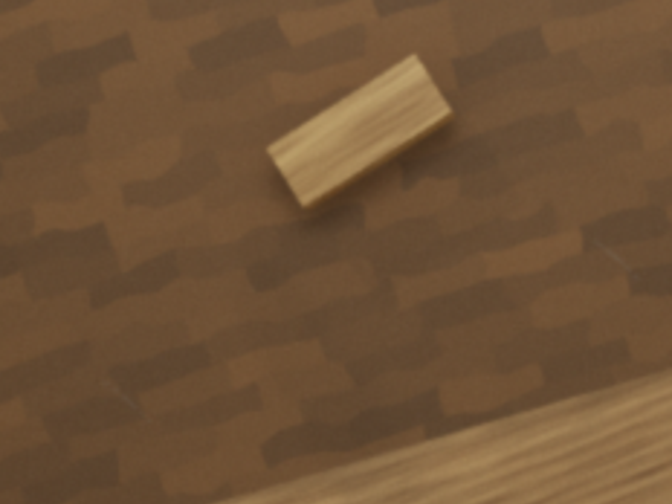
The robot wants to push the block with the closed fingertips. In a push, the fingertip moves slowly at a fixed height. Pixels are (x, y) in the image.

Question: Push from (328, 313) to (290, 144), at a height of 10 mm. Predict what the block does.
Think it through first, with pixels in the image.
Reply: In the image, it goes mostly up.
The center of mass is at (362, 132).
The push's line passes left of the center of mass.
Pushing up, left of the center of mass, turns it clockwise.
Answer: It slides, and turns clockwise by about 40° (seen from above).
